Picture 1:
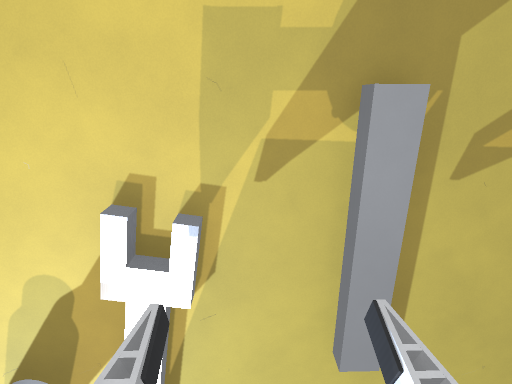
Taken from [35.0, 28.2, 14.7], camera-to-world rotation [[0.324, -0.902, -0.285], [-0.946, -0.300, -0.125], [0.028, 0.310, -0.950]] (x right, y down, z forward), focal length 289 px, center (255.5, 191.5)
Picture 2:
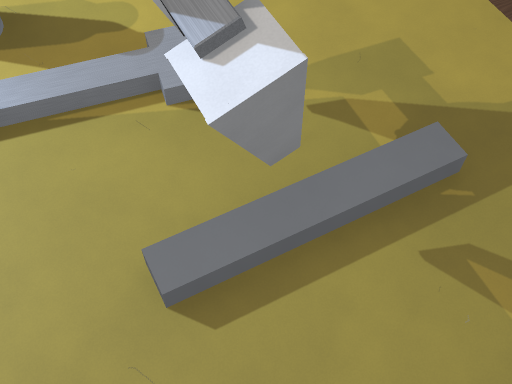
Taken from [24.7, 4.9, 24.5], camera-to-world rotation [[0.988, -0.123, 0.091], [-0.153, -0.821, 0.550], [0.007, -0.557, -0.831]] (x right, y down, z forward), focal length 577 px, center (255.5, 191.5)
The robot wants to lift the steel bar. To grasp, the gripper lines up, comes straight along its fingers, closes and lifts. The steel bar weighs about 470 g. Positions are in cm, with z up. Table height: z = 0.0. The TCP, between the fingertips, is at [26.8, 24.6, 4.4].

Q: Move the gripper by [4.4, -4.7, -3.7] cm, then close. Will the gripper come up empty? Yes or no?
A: No

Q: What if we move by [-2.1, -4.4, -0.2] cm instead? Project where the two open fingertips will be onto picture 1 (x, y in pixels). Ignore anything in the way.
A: [249, 366] and [429, 361]

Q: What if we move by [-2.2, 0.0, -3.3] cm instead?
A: [172, 303] and [327, 300]

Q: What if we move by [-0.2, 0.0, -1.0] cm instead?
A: [171, 301] and [358, 297]

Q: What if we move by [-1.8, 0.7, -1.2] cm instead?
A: [150, 320] and [329, 316]
